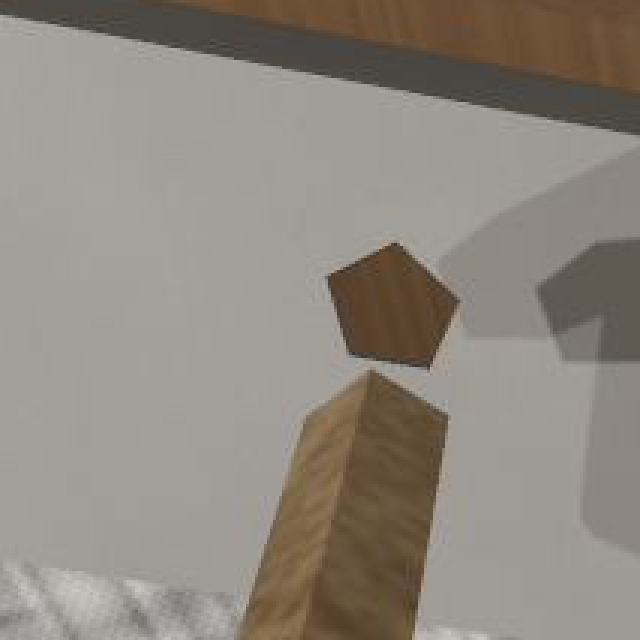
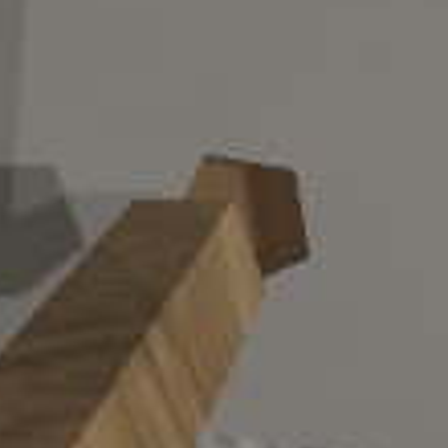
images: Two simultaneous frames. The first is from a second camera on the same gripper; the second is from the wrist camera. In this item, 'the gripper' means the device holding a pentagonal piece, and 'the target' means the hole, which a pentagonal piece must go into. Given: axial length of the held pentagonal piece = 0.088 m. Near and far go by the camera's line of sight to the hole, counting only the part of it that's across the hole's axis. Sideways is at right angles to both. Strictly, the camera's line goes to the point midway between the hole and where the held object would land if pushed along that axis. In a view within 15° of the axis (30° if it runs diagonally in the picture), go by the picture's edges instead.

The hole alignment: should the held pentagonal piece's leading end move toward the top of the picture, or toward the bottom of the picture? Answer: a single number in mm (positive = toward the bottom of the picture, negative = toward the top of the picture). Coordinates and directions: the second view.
2
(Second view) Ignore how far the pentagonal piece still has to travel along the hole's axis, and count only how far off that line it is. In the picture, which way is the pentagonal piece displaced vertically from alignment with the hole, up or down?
Up
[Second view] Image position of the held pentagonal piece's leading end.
[187, 266]
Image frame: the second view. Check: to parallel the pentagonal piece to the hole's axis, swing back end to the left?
No
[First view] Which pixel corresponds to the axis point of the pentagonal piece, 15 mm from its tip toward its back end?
[361, 522]
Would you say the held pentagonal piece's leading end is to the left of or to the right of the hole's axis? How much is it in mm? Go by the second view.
2 mm left
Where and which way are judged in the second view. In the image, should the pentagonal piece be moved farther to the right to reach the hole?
Yes
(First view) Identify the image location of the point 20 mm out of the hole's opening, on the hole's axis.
[360, 401]
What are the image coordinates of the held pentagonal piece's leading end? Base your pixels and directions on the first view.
[380, 437]
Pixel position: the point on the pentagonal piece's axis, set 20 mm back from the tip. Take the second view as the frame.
[142, 334]
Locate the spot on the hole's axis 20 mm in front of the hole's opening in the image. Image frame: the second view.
[220, 273]
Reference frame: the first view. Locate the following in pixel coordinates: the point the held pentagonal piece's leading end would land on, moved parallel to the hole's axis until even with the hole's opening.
[415, 325]
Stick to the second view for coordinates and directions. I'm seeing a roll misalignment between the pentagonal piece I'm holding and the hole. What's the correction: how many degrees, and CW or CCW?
10° CW
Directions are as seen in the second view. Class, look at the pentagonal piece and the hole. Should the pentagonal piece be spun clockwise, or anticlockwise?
clockwise
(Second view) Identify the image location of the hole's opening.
[241, 222]
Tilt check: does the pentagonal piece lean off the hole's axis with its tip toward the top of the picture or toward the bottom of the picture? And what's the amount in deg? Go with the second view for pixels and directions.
0 degrees
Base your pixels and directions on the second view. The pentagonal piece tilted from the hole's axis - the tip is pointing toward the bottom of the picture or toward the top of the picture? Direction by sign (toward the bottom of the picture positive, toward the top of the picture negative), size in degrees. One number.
0
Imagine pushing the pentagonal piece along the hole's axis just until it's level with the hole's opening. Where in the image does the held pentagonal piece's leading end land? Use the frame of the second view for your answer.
[217, 205]
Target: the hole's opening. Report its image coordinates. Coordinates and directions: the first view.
[391, 309]
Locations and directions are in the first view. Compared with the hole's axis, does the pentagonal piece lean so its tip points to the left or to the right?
Left
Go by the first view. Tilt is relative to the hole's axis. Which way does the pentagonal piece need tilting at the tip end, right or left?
Right
